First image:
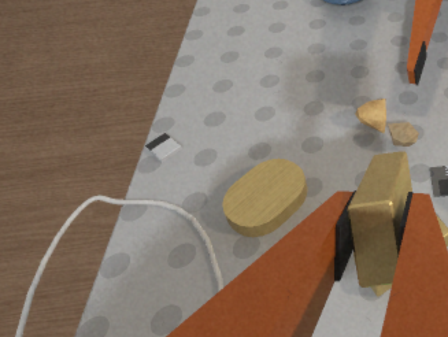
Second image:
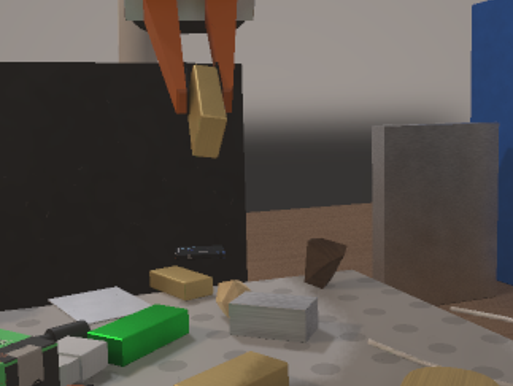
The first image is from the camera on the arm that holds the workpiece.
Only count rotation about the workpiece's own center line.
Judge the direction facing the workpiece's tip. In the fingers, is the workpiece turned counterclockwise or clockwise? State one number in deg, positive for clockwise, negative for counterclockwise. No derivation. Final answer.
10

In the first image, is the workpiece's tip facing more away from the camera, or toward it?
Away

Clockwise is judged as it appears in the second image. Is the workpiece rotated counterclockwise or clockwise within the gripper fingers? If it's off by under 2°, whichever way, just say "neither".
Clockwise
